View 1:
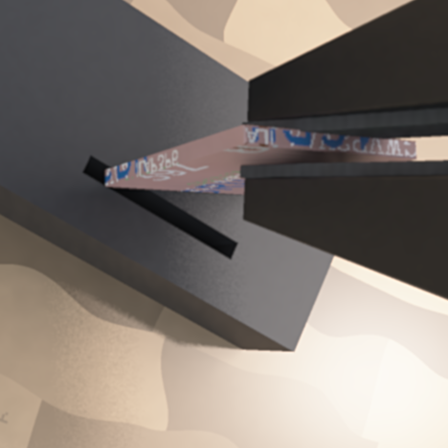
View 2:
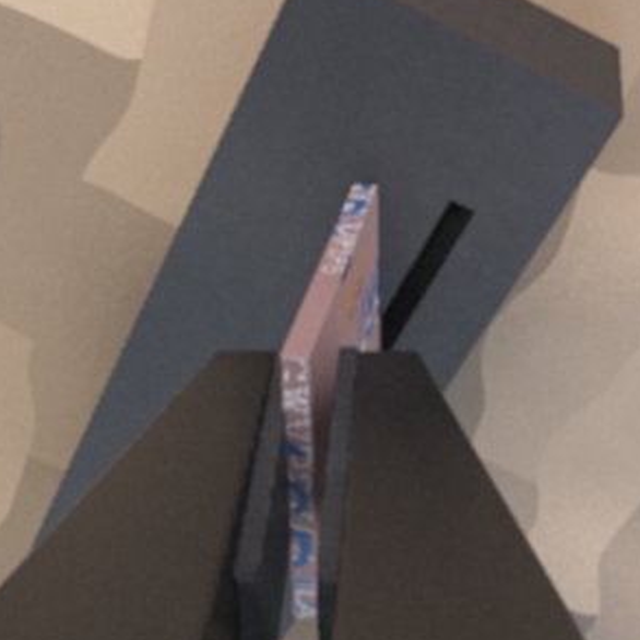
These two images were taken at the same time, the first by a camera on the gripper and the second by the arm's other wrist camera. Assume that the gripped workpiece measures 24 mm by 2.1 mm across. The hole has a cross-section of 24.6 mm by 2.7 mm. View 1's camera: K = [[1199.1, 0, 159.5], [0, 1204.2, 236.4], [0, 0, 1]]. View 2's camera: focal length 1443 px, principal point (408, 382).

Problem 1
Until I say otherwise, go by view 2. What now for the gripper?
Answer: Tilt the gripped workpiece's tail end 3.2 degrees right and 5.0 degrees away from the camera, pivoting on its leading end. Twist it 26.8 degrees clockwise, as seen from its tail end. Shift the gripped workpiece 3.4 mm right and 1.3 mm away from the camera. Then guide it straight in.
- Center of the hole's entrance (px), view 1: (162, 208)
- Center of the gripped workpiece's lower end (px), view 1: (185, 183)
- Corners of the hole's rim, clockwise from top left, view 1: (90, 154), (238, 242), (230, 260), (82, 172)
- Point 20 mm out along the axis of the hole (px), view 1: (231, 194)
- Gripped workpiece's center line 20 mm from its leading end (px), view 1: (272, 159)
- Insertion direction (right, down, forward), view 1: [-0.41, 0.07, 0.91]
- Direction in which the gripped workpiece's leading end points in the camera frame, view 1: [-0.50, 0.10, 0.86]
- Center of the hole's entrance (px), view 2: (404, 303)
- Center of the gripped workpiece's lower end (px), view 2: (367, 303)
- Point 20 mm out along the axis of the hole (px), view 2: (381, 429)
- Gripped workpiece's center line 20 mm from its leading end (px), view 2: (329, 413)
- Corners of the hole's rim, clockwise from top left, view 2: (450, 198), (475, 211), (362, 397), (339, 386)
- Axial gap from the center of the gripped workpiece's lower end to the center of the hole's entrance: 3.2 mm
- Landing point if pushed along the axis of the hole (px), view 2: (371, 285)
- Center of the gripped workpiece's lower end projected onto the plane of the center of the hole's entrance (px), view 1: (174, 186)
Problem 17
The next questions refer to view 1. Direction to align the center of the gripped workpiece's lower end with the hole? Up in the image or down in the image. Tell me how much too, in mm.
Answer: 2.6 mm down
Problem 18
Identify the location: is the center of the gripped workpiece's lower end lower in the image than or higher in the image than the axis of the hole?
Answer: Higher
